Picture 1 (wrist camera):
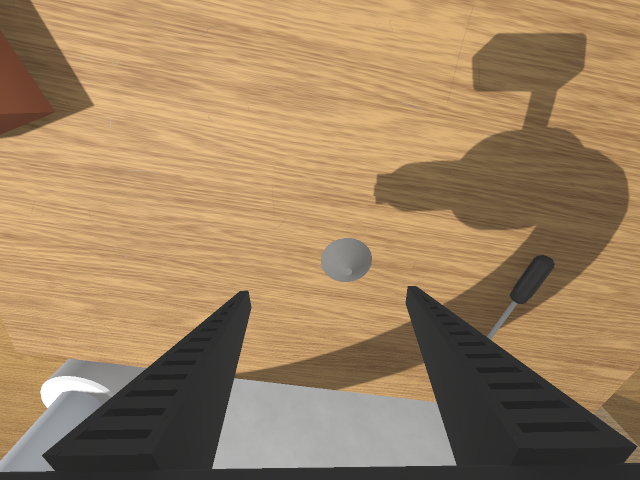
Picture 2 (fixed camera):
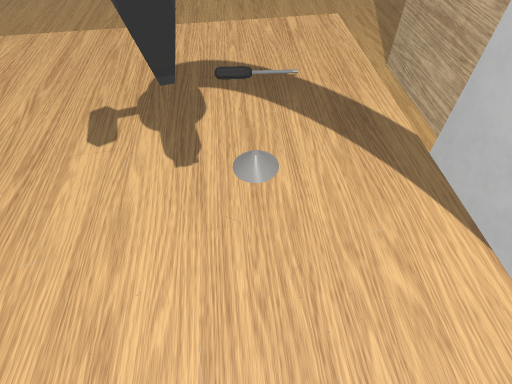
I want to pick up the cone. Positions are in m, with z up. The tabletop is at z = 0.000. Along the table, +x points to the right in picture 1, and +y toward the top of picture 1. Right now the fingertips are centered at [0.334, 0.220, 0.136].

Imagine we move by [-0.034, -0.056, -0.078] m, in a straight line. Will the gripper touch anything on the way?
No.

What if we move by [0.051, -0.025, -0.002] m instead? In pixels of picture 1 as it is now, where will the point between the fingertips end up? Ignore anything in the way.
[444, 342]

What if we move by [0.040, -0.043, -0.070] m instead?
[383, 283]

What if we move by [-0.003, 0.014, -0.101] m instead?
[320, 189]

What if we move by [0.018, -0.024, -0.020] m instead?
[363, 311]
